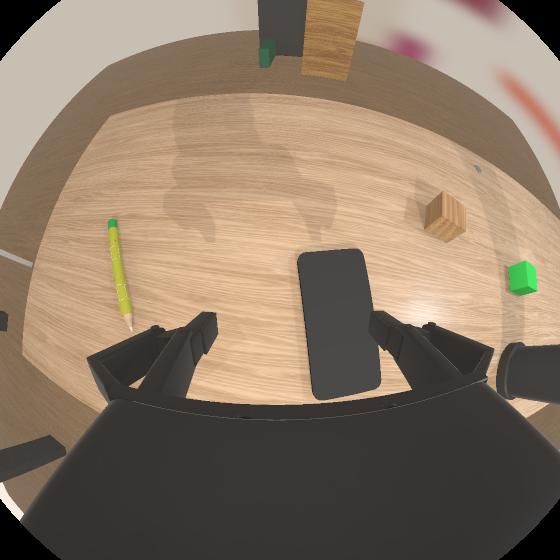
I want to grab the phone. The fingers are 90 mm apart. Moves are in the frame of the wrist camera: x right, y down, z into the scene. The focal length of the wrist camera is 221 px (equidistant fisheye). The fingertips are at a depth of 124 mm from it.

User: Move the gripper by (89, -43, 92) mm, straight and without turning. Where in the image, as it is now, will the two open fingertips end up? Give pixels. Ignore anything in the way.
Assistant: (332, 261) and (408, 263)

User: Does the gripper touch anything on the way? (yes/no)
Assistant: yes

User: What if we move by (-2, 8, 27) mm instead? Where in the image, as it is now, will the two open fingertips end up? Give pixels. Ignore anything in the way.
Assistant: (225, 327) and (351, 326)

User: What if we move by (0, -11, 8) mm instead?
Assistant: (220, 303) and (364, 302)

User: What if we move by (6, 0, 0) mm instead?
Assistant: (227, 323) and (378, 321)

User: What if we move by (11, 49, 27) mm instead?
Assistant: (246, 380) and (364, 376)
